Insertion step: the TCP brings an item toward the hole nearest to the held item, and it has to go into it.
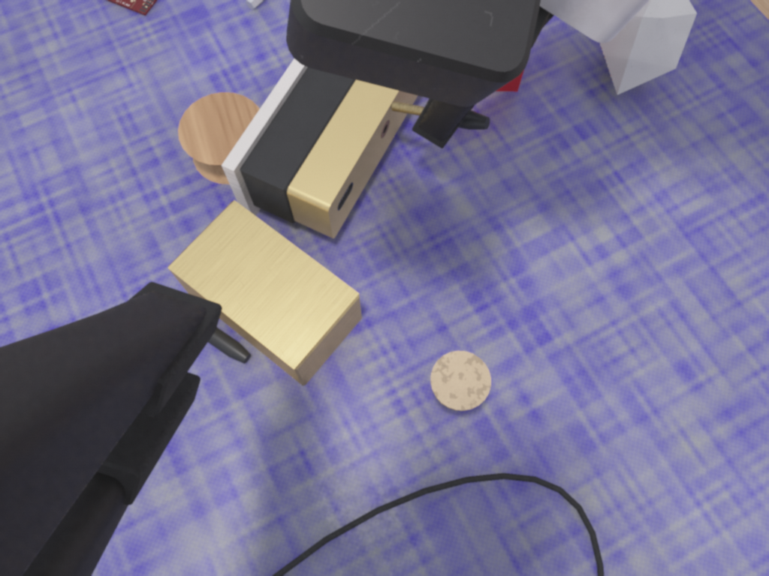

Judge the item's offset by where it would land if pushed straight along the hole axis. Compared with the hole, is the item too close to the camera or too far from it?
Too close
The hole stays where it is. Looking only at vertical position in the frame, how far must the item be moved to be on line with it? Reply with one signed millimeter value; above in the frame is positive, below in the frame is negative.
-10.2 mm
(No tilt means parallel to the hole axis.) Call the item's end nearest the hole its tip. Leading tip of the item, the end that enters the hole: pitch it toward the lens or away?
Toward the lens
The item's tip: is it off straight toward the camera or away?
Away, by 16.7°.
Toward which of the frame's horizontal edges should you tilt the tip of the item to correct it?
Toward the top edge
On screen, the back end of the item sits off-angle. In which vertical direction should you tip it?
Down
